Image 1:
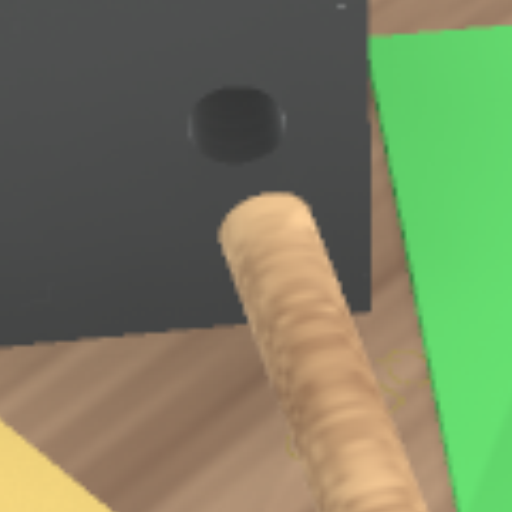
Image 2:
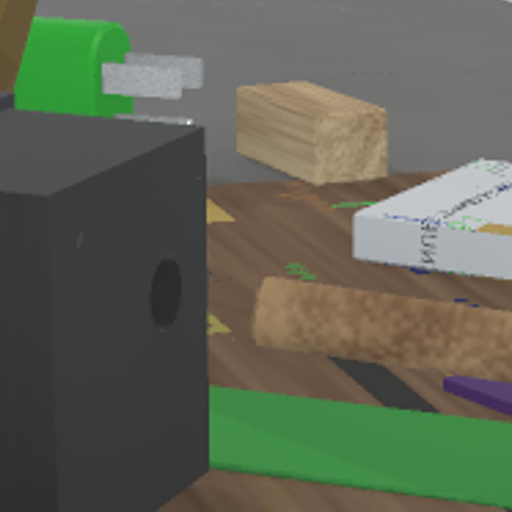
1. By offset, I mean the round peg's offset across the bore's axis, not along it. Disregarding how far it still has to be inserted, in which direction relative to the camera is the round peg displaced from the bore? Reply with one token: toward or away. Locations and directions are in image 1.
away
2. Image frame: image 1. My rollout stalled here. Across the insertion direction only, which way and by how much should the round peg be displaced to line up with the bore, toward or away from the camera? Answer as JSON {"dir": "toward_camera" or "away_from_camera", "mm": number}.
{"dir": "toward_camera", "mm": 1.3}
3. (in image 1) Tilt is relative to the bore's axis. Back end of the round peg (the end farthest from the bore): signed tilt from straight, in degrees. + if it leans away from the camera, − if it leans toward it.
5°
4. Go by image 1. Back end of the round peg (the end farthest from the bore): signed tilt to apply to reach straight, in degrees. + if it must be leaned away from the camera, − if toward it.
-5°
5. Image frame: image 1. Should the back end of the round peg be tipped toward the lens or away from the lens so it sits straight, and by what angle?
Toward the lens, 5°
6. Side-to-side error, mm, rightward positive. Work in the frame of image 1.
1.5 mm
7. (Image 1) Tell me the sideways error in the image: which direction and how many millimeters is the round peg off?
Right, 1.5 mm
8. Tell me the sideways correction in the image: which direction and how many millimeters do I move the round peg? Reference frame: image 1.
Left, 1.5 mm
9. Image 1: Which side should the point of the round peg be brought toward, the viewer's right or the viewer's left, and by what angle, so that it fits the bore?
The viewer's right, 11°
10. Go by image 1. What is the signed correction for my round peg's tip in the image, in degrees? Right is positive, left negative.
11°
